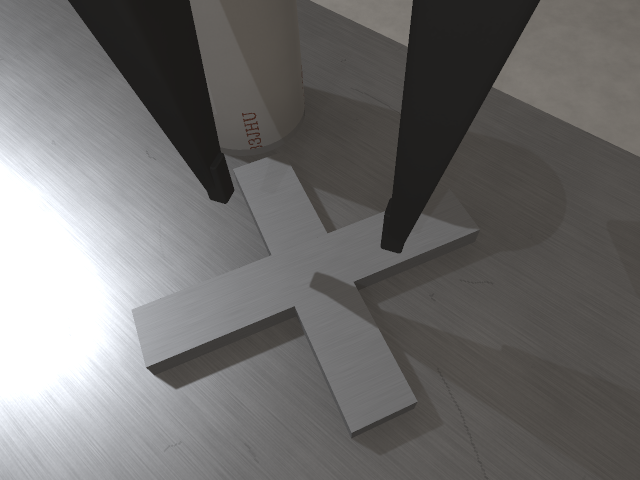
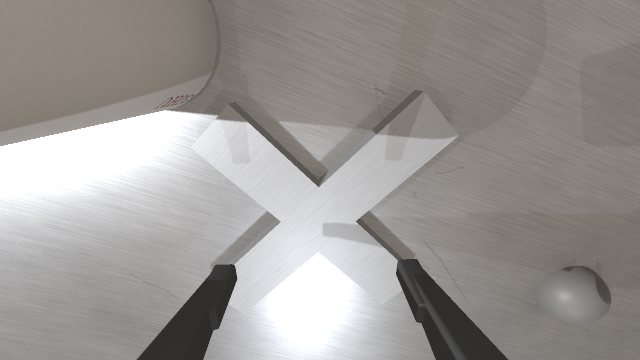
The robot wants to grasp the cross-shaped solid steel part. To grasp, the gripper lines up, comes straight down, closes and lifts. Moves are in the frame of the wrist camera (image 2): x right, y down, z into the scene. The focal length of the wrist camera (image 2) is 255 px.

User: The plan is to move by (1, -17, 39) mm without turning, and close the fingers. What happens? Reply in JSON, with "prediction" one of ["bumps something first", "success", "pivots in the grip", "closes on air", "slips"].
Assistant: {"prediction": "success"}
